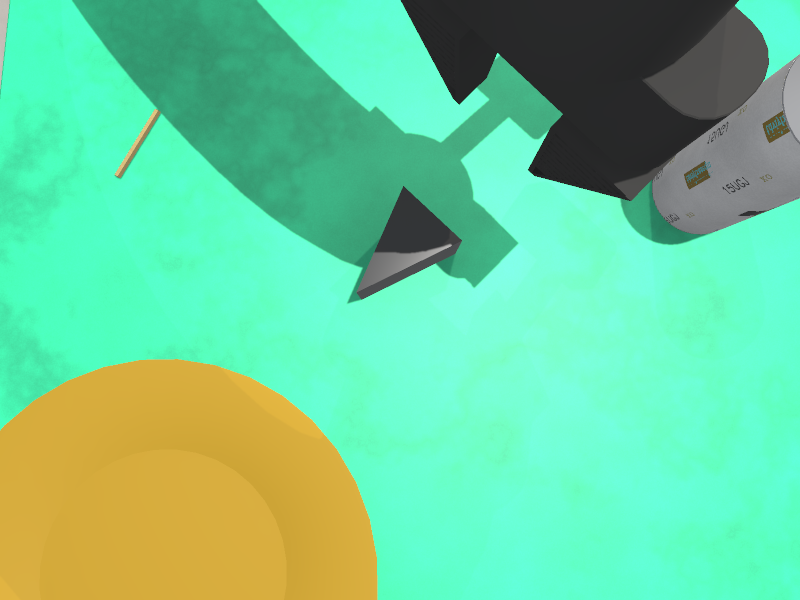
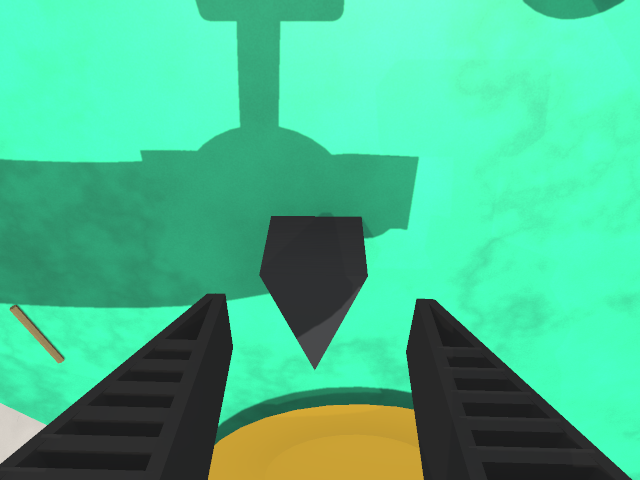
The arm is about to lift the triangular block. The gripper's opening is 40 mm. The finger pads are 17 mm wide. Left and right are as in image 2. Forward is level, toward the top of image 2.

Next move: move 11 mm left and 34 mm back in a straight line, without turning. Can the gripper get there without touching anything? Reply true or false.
true
